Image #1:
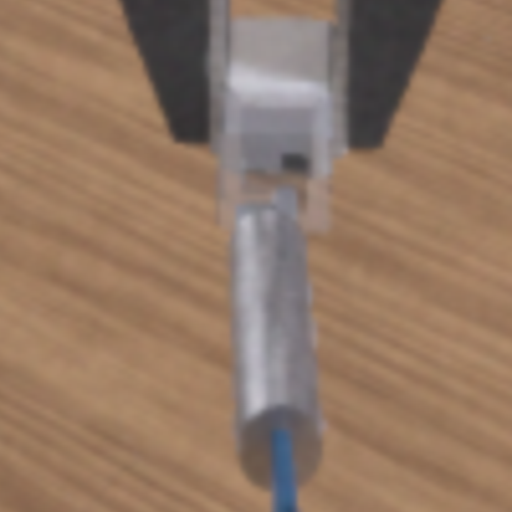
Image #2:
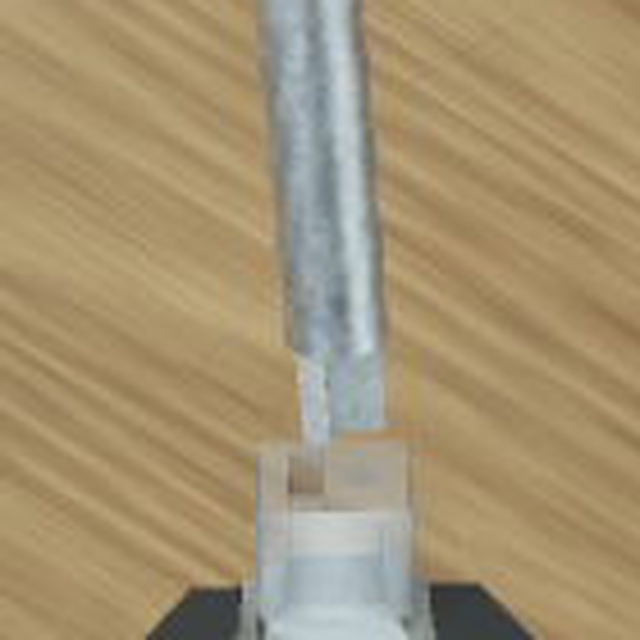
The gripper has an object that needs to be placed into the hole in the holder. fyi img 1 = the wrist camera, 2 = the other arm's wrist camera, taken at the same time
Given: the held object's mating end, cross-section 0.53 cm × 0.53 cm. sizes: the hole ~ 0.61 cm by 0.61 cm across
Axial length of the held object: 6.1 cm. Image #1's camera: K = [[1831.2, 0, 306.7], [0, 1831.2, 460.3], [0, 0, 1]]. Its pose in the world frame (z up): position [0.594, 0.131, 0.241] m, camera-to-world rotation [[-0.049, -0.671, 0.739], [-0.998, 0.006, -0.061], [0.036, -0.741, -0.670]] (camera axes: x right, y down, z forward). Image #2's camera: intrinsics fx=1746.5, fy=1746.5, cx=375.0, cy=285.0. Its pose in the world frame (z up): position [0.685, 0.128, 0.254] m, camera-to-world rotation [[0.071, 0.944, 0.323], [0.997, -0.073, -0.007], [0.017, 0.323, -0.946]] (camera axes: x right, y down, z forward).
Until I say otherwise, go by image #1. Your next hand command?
Swing the object's back end 4° left, pivoting on its tip. Move the object 0.7 mm right and 1.3 mm to the near side. Then push it straight in.

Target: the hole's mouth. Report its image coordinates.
[274, 183]

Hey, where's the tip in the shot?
[264, 212]

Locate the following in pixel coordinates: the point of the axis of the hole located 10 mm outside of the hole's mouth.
[271, 244]

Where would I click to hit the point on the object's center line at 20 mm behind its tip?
[273, 345]

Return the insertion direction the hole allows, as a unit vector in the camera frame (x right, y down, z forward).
[0.02, -0.65, 0.76]

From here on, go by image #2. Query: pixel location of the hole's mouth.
[333, 474]

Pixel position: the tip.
[345, 426]

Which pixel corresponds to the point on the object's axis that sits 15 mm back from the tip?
[326, 211]

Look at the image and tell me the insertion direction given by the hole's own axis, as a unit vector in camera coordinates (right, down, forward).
[0.00, 0.94, 0.35]

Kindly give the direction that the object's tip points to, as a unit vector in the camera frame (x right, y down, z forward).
[0.07, 0.93, 0.35]

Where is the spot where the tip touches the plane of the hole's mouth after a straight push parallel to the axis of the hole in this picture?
[345, 466]

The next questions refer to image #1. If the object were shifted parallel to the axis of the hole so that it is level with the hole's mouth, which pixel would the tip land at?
[265, 194]
